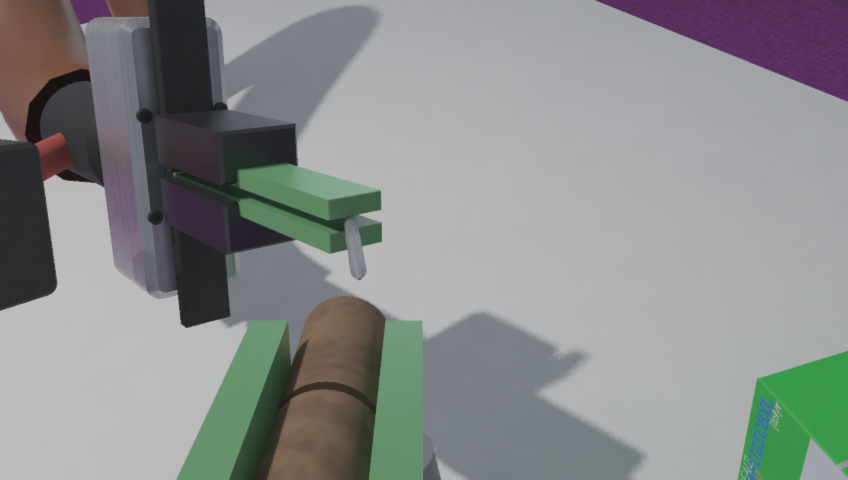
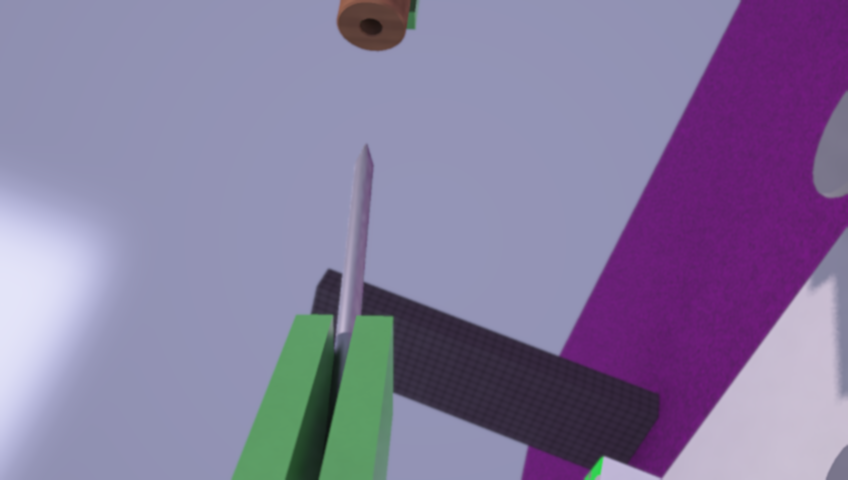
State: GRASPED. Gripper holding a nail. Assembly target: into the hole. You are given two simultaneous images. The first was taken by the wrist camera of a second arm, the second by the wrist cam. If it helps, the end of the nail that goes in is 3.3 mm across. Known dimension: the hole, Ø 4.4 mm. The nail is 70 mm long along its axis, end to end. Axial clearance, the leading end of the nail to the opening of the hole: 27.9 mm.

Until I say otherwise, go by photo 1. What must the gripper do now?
Tilt the nail's tail end 7 degrees to the right and 5 degrees nearer to the camera, pivoting on its leading end. Move the nail 2.8 mm nearer to the camera. Then push it straight in.
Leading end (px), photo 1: (359, 279)
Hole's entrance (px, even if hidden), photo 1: (347, 334)
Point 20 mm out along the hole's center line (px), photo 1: (357, 282)
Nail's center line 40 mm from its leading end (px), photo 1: (350, 224)
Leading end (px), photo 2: (366, 144)
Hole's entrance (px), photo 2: (371, 27)
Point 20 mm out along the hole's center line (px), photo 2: (356, 108)
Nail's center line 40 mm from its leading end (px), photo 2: (346, 347)
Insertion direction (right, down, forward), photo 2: [0.09, -0.86, 0.49]
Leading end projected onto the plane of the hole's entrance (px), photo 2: (385, 27)
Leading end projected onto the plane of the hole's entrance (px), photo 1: (345, 349)
